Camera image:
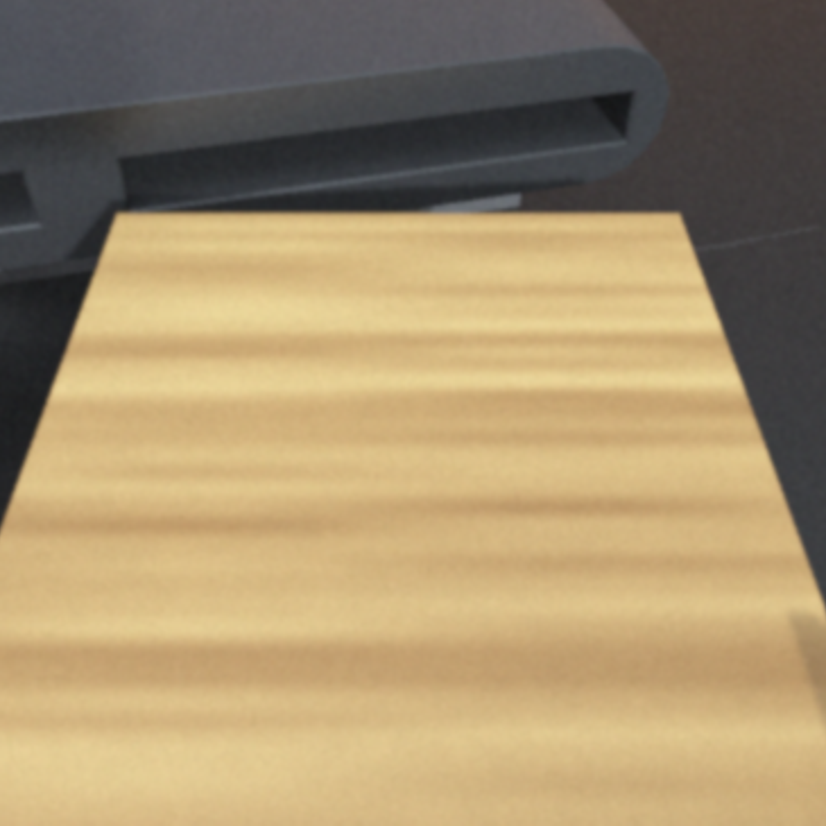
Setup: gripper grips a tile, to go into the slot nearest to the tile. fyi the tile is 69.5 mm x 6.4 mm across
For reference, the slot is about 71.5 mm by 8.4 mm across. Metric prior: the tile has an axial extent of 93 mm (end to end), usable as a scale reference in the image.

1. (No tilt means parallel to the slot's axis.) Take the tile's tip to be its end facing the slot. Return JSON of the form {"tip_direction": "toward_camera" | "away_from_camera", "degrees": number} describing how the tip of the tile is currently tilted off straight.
{"tip_direction": "away_from_camera", "degrees": 6}
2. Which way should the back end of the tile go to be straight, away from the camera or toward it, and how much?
Away from the camera, 6 degrees.
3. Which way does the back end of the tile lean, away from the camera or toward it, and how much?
Toward the camera, 6 degrees.
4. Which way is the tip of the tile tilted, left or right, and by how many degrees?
Right, 13 degrees
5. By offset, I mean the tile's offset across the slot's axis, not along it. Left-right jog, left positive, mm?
-3 mm
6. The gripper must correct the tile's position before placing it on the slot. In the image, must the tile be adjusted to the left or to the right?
To the right
